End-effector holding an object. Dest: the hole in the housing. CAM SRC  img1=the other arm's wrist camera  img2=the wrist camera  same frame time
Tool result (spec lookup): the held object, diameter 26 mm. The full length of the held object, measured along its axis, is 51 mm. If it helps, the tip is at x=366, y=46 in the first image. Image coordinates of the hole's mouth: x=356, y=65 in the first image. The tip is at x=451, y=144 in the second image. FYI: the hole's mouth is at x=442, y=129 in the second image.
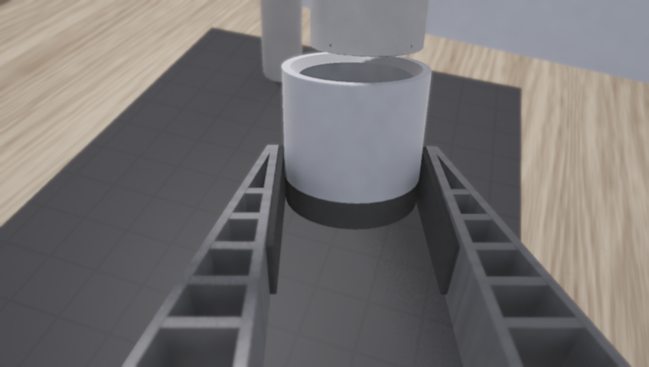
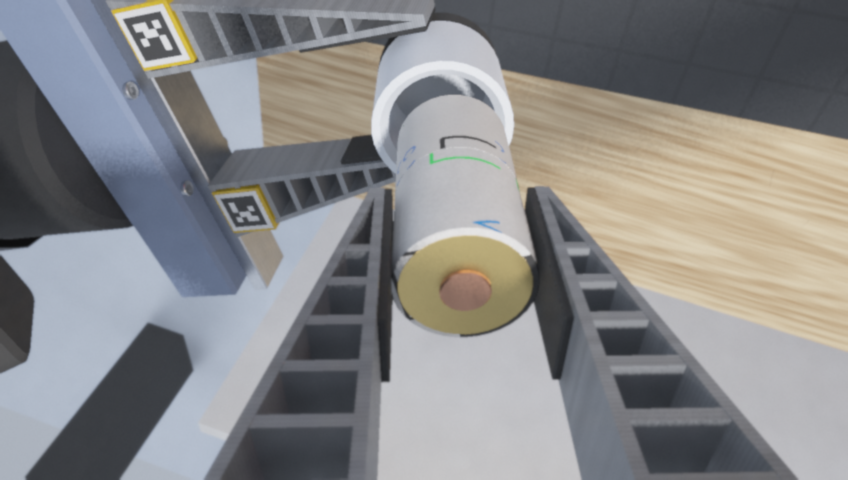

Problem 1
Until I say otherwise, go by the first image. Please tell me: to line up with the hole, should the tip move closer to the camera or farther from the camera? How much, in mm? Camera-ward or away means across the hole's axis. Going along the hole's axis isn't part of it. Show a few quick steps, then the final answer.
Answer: The first image: tip at x=366, y=46, hole at x=356, y=65
The second image: tip at x=451, y=144, hole at x=442, y=129
Let g be the gap along the axis, d the offset away from the first image's camera, and s the offset to the right in the first image
s ≈ 2.1 mm
In the first image it looks 4.5 mm out along the axis: 0.98 g + 0.22 d = 4.5
In the second image it looks 2.0 mm across the axis (right is positive): 1.0 d + 0.06 s = 2.0
Solving: g = 4.2 mm, d = 1.9 mm
Answer: 1.9 mm closer

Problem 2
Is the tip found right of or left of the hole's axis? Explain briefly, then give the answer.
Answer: Tip at x=366, y=46, hole at x=356, y=65
Gap along the axis ≈ 4.2 mm
Pushed straight in, it lands at x=365, y=64
Its miss has a component of 9.1 px right
Scale that way ≈ 4.3 px/mm
Offset = 9.1 / 4.3 = 2.1 mm
Answer: Right
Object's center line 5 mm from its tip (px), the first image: x=367, y=23
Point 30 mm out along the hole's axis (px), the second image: x=447, y=200
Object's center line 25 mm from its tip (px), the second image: x=457, y=205
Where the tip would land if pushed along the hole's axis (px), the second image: x=451, y=136
